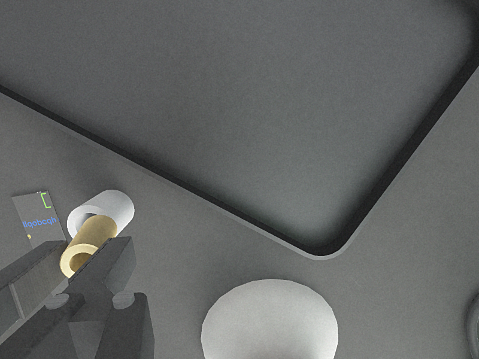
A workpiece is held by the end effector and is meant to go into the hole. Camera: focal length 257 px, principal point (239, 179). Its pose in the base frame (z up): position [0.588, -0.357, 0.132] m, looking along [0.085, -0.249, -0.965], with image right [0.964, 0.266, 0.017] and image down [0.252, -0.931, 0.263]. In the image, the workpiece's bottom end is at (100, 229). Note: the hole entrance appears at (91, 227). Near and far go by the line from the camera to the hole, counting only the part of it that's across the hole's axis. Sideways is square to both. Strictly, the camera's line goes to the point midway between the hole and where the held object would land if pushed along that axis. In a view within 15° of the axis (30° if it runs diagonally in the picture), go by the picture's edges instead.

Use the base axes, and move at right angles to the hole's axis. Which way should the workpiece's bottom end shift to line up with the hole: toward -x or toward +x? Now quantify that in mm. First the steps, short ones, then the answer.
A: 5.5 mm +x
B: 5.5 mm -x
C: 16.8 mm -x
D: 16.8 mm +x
Move toward the bottom of the picture ≈ -3.3 mm, along [0.82, -0.58, 0.00]
Move further from the camera ≈ 4.8 mm, along [-0.58, -0.82, 0.00]
x: -3.3 × 0.82 + 4.8 × -0.58 = -5.5 mm
Final answer: B
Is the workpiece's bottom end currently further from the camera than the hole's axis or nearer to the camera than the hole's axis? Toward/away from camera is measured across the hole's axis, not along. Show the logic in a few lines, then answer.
Leading end at (100, 229), hole at (91, 227)
Gap along the axis ≈ 3.6 mm
Pushed straight in, it lands at (104, 226)
Its miss has a component of 9.5 px nearer to the camera
Scale that way ≈ 1.97 px/mm
Offset = 9.5 / 1.97 = 4.8 mm
Final answer: nearer
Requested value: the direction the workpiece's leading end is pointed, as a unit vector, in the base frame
[-0.26, -0.10, -0.96]
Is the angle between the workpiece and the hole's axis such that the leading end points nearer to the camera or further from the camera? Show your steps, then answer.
Leading end at (100, 229)
20 mm back along its center line: (88, 251)
If it were straight, that would be at (72, 254)
The difference has a component of 11.0 px nearer to the camera
At about 2.38 px/mm, that's 11.0 / 2.38 = 4.6 mm
Its back end leans asin(4.6 / 20) = 13° that way, so its leading end points further from the camera
Final answer: further
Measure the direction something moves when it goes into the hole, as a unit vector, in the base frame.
[0.00, 0.00, -1.00]
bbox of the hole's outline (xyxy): [75, 212, 107, 241]
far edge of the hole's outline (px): (80, 236)
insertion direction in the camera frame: [-0.02, -0.26, 0.96]
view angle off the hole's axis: 38°
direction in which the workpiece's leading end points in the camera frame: [-0.29, -0.23, 0.93]
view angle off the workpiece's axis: 25°
